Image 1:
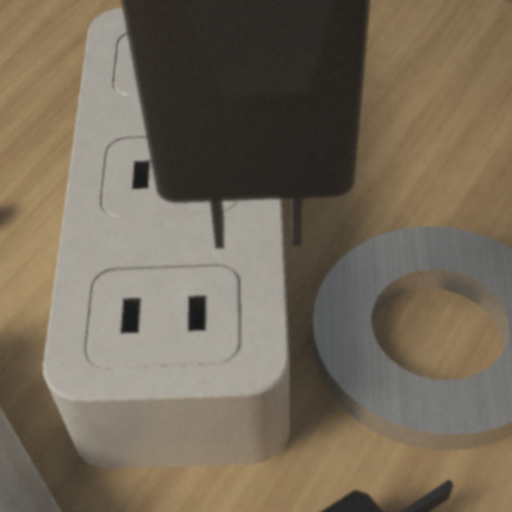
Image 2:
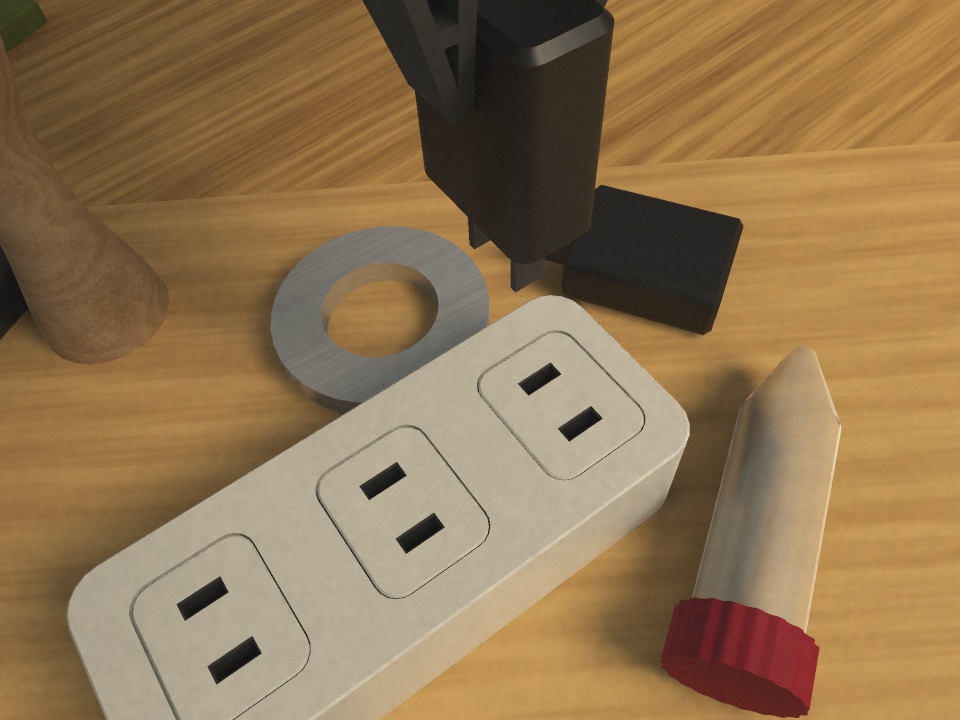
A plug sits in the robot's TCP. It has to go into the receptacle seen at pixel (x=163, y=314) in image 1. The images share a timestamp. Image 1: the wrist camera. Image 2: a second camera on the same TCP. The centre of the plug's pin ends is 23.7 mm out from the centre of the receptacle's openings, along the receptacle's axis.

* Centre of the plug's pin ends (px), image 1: [258, 234]
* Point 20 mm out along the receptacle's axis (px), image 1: [149, 246]
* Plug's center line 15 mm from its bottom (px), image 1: [254, 170]
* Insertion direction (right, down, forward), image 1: [0.05, 0.55, 0.84]
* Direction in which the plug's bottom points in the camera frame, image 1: [0.05, 0.53, 0.84]
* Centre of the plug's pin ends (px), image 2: [506, 261]
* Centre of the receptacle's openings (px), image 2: [559, 400]
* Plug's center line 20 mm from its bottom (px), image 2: [505, 180]
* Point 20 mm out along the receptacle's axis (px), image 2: [563, 343]
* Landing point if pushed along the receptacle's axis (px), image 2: [508, 335]
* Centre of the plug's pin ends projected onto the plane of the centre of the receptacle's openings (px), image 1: [261, 316]
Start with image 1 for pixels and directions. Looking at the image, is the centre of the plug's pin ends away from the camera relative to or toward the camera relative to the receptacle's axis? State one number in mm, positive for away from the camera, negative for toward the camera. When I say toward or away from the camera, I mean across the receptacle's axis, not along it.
-3.4
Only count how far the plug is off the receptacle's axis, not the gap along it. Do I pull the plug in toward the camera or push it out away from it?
Push it out away from the camera, 3.4 mm.
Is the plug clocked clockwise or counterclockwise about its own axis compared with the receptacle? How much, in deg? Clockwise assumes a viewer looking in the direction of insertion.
0 degrees
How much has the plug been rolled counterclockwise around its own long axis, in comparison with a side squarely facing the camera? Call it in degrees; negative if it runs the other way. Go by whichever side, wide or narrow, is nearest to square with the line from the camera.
-1
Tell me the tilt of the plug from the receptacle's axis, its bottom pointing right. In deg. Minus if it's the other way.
0
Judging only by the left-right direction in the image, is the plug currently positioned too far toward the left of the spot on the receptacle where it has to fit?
No
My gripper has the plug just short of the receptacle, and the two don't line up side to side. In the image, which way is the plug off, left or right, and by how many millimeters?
Right, 18.4 mm
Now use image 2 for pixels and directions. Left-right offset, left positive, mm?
10.6 mm
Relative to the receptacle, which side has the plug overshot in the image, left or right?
Left
